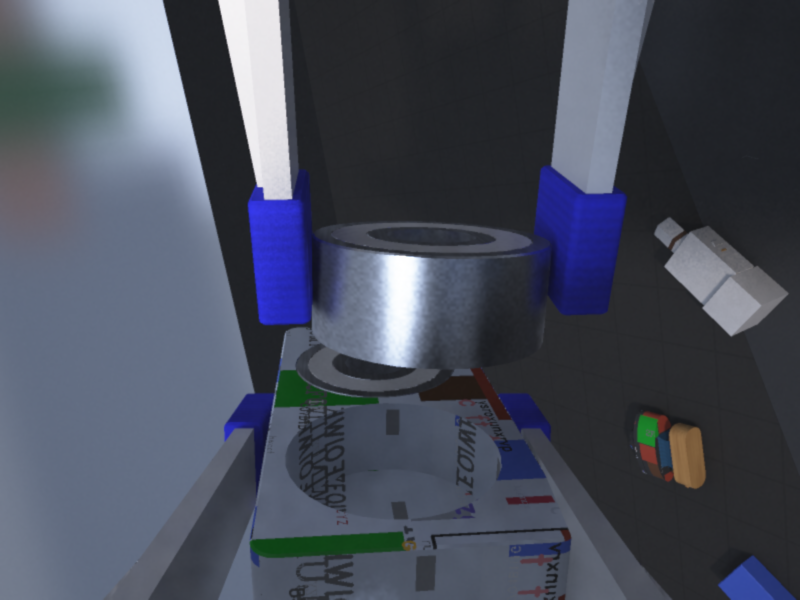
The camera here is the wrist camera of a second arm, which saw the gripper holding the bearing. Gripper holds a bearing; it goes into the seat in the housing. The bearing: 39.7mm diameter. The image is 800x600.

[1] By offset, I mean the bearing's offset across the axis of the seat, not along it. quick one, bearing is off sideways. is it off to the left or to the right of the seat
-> to the right
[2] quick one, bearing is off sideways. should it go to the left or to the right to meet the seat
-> to the left
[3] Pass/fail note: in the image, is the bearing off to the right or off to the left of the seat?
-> Off to the right
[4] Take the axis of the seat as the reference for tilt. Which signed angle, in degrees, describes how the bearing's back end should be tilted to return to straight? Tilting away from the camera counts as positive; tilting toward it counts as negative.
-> -3°
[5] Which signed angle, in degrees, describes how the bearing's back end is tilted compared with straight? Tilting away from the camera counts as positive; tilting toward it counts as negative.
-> +3°
